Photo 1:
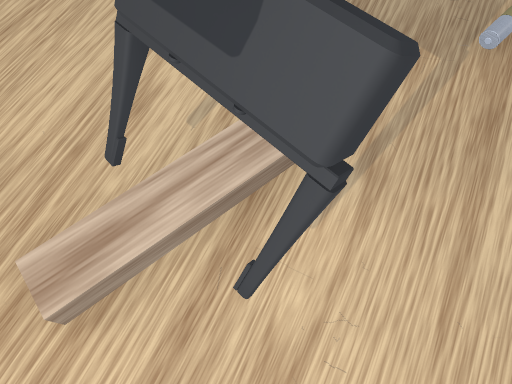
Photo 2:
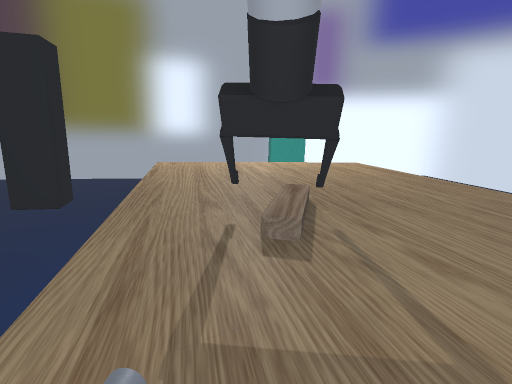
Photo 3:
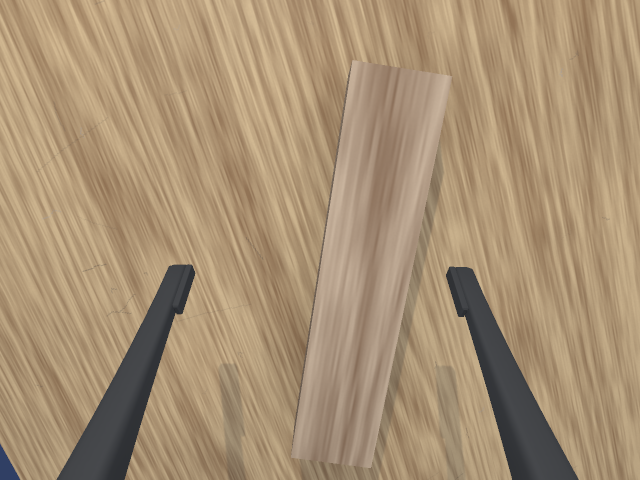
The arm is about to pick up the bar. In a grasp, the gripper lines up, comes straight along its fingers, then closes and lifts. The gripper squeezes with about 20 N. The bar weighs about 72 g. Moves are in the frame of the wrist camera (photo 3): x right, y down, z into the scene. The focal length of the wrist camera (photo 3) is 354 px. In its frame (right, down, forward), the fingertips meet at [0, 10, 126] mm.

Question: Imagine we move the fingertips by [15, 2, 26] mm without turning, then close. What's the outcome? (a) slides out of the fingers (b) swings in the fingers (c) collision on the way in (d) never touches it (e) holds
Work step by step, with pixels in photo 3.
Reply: Open fingertips: [250, 267] and [459, 269]
Their height above the table: 7 mm
Way in: clear.
The fingers overlap it by 19 mm from their tips.
Width at the pads: 37 mm
Once gripped, the pads press on it about 5° from head-on.
Weight: about 72 g
Center of mass: [359, 279]
The pads can hold that.
Answer: e

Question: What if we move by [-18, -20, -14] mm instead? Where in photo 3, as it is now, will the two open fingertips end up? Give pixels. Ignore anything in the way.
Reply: [122, 208] and [407, 210]

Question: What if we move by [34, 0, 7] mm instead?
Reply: [290, 266] and [529, 268]
